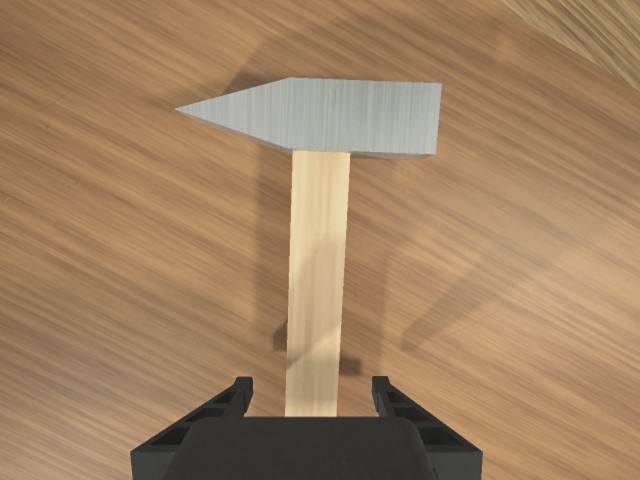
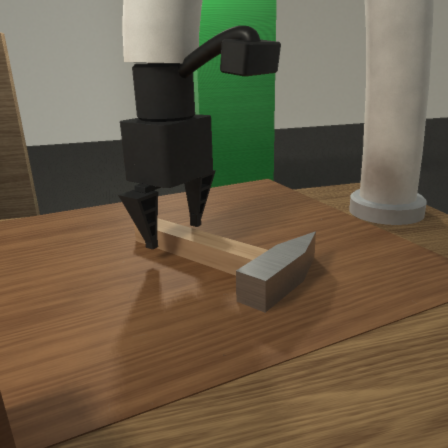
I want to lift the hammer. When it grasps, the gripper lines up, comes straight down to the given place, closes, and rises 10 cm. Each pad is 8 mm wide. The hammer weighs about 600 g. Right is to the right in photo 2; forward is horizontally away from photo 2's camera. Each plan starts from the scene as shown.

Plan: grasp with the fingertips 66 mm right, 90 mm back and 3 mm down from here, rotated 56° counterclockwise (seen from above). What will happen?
A finger hits the hammer on the way in.

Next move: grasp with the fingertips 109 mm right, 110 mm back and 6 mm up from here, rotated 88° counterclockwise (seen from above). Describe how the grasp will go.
A finger hits the hammer on the way in.

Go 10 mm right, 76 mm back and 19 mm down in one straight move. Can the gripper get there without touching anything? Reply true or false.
false

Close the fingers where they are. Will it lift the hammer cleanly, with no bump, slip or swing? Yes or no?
No

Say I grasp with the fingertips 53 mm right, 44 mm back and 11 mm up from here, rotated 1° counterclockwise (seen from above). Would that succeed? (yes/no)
no

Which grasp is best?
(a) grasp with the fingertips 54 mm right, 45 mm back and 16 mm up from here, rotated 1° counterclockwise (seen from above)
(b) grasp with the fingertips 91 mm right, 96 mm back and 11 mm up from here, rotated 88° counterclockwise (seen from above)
(b)

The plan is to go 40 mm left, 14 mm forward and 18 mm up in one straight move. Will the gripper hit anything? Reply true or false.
false
